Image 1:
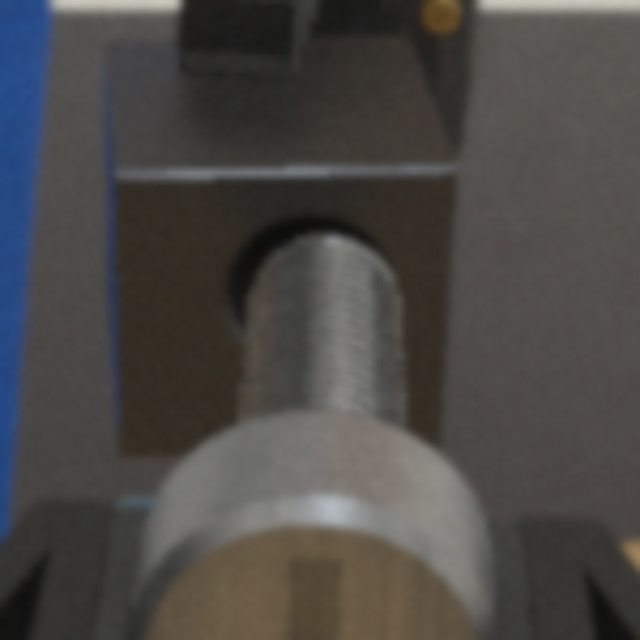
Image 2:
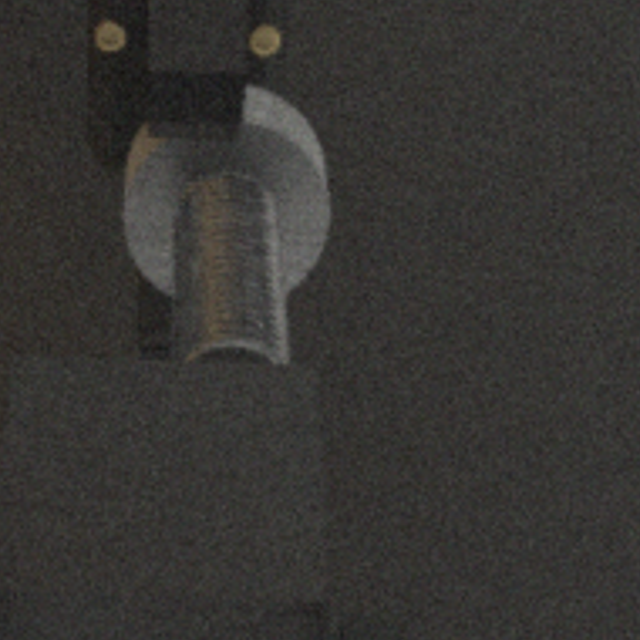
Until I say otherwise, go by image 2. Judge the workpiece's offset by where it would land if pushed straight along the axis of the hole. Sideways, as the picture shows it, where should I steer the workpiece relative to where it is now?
Further left
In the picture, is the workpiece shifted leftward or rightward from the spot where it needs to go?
It's shifted rightward.
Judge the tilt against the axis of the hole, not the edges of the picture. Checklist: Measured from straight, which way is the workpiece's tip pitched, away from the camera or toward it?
The tip is pitched 6.9° toward the camera.
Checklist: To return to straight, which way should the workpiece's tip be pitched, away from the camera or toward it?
The tip should be pitched 6.9° away from the camera.
